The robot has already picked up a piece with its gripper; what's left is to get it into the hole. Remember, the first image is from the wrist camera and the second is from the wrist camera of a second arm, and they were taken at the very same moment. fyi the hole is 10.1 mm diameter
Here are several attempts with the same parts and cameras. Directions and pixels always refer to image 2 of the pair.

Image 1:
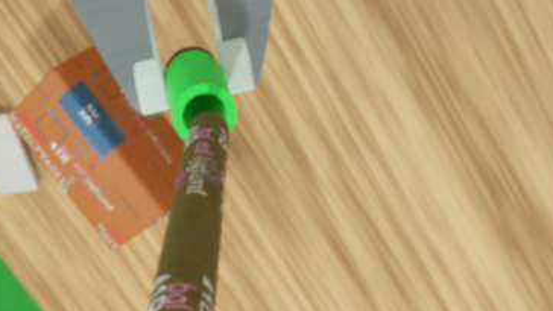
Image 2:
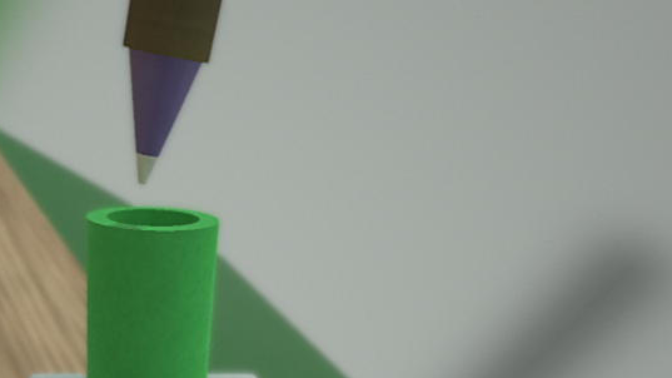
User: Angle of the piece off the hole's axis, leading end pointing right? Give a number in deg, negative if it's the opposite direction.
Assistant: -9
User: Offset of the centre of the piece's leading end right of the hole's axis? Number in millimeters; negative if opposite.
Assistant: -1.3
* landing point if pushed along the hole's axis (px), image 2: [140, 218]

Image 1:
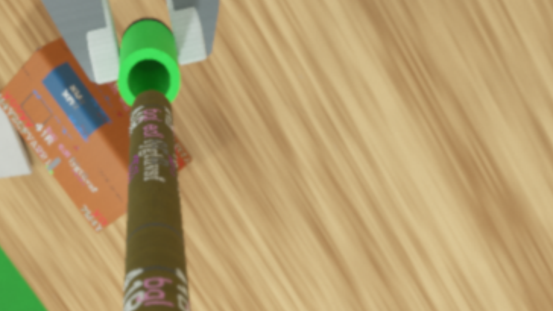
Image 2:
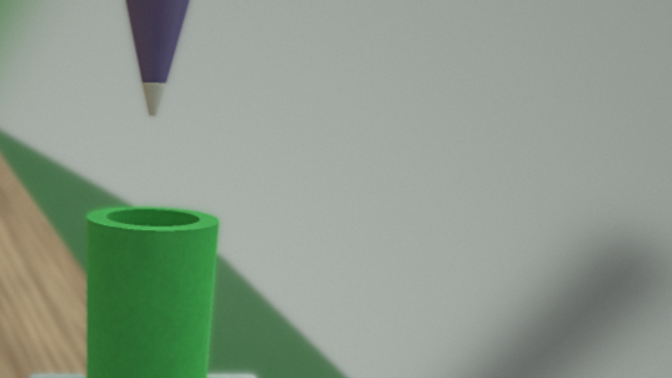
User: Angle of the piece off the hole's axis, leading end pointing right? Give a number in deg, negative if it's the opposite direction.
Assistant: 0
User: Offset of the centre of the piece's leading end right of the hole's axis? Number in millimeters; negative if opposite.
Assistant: -0.4
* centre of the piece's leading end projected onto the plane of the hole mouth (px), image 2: [148, 217]

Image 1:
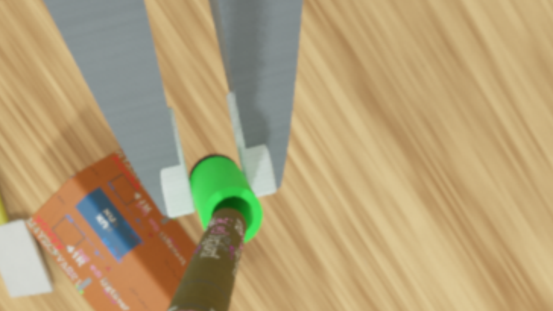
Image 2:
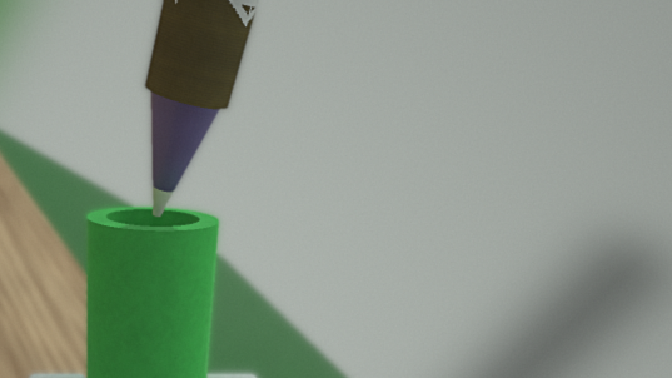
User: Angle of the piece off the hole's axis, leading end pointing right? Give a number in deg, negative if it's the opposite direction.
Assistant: -11
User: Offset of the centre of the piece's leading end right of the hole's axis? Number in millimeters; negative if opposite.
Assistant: 0.4
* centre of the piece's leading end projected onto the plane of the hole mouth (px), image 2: [156, 217]

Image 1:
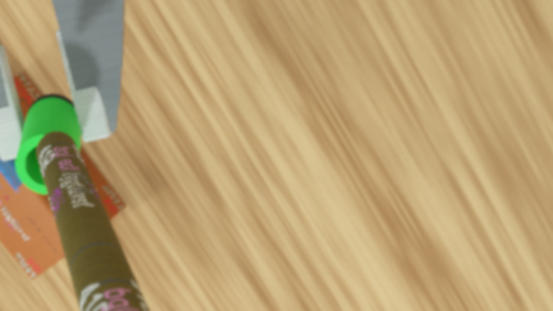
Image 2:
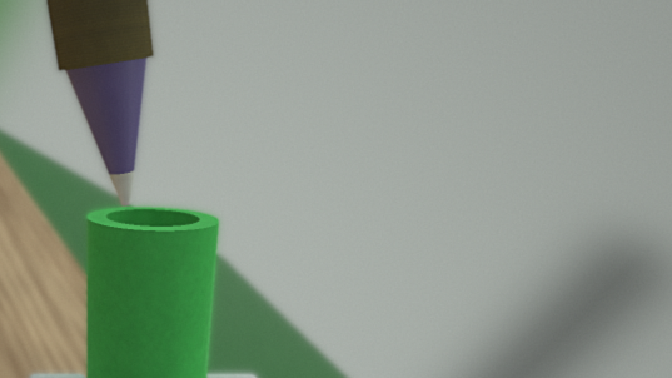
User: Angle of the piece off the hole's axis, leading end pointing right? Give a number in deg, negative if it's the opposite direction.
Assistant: 9
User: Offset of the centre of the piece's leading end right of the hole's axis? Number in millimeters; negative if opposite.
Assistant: -2.7
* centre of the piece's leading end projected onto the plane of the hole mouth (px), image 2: [125, 230]

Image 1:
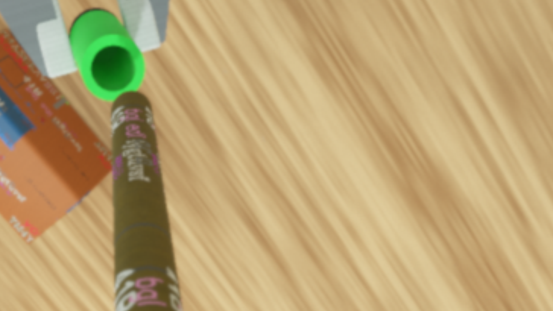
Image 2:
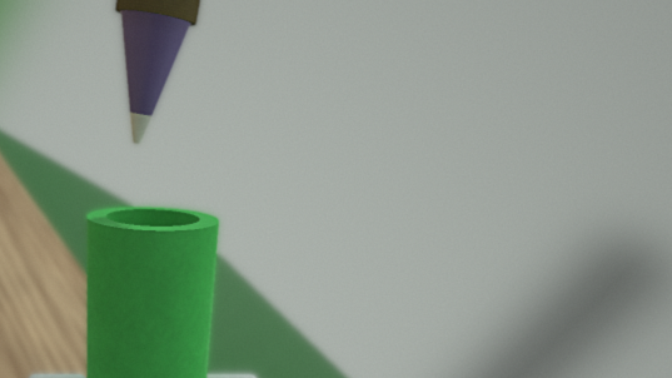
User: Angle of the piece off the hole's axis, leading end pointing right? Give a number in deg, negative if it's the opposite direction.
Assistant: -7
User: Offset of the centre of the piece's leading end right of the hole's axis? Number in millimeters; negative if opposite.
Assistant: -2.0
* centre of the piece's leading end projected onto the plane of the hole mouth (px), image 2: [134, 210]

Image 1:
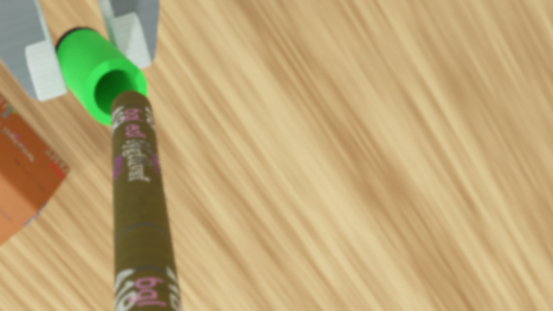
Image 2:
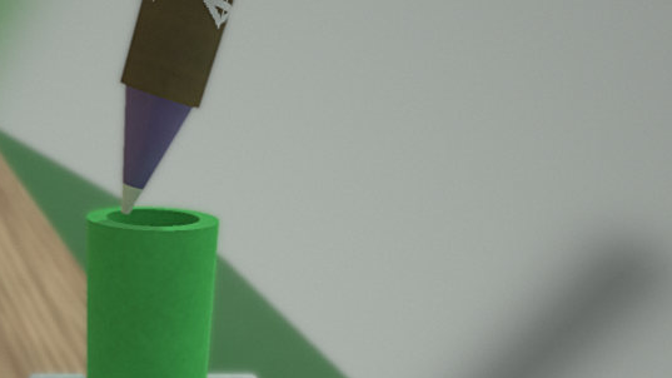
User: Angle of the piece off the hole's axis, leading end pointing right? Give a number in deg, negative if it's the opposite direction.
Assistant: -15
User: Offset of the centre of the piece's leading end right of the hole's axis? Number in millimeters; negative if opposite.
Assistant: -3.0
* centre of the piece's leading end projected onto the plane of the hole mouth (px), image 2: [125, 215]
